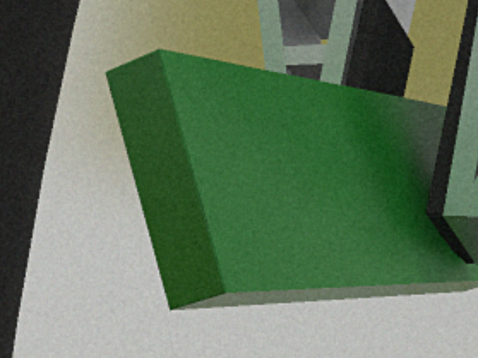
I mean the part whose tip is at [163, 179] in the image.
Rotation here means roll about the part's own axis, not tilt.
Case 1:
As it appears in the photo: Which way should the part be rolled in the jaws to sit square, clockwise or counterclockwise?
clockwise

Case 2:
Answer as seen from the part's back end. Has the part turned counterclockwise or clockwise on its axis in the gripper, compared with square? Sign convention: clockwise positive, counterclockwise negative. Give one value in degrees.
18.7
